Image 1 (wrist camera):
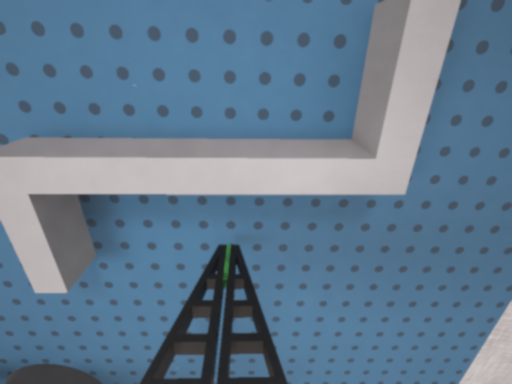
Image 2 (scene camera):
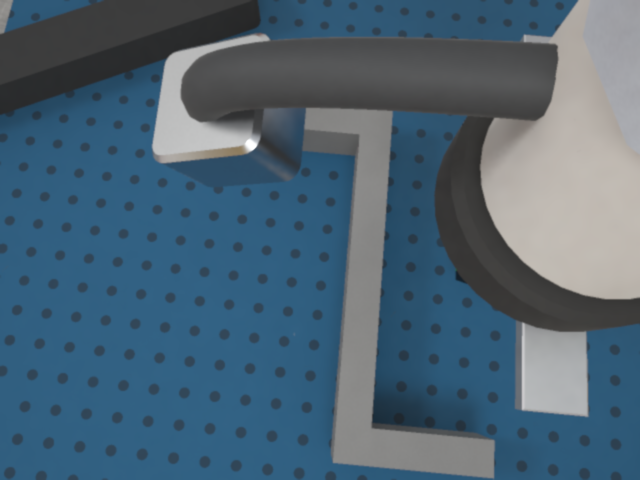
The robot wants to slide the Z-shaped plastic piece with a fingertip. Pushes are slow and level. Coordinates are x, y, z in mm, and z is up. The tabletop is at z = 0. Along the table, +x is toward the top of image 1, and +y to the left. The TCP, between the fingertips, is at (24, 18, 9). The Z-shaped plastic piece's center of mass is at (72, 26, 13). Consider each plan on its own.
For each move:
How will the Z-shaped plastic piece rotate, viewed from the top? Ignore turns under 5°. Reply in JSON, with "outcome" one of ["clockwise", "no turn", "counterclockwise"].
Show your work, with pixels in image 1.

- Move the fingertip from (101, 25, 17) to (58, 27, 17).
Center of mass: (204, 164)
Path: (201, 92) to (205, 197)
Looking along the push, its line passes 1 mm left of the center of mass.
That leaves almost no lever to turn it.
Answer: {"outcome": "no turn"}

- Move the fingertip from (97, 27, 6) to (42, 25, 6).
Center of mass: (204, 164)
Path: (201, 100) to (214, 214)
The line of the push goes through the center of mass.
That leaves almost no lever to turn it.
Answer: {"outcome": "no turn"}

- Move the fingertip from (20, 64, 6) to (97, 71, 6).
Center of mass: (204, 164)
Path: (144, 251) to (93, 101)
Looking along the push, its line passes 42 mm left of the center of mass.
Pushing on the left turns it clockwise.
Answer: {"outcome": "clockwise"}

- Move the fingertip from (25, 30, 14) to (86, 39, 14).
Center of mass: (204, 164)
Path: (204, 253) to (170, 131)
Looking along the push, its line passes 10 mm left of the center of mass.
Pushing on the left turns it clockwise.
Answer: {"outcome": "clockwise"}

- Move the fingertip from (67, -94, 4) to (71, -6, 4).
Center of mass: (204, 164)
Path: (465, 163) to (278, 158)
The line of the push goes through the center of mass.
That leaves almost no lever to turn it.
Answer: {"outcome": "no turn"}
